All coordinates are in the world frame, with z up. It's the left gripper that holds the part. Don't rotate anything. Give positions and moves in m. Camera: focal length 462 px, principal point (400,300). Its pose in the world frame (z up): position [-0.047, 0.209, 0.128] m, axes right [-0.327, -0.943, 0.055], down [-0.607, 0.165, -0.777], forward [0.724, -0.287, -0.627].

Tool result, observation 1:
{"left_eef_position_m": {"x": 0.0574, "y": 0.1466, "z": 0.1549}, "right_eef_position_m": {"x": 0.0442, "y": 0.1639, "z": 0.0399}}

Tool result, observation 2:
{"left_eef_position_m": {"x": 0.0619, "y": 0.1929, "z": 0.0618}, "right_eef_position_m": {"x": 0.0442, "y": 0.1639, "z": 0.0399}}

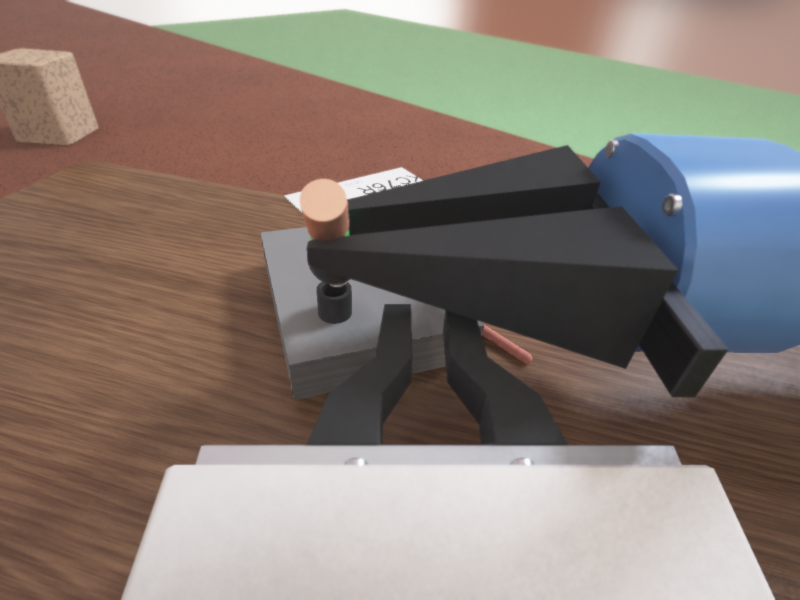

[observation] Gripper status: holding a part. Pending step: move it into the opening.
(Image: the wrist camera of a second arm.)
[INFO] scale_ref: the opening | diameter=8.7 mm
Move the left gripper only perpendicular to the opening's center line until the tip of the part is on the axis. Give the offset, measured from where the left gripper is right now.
{"x": -0.0003, "y": 0.0014, "z": 0.0000}

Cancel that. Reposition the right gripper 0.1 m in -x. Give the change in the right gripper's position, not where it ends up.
{"x": -0.1000, "y": 0.0000, "z": 0.0000}
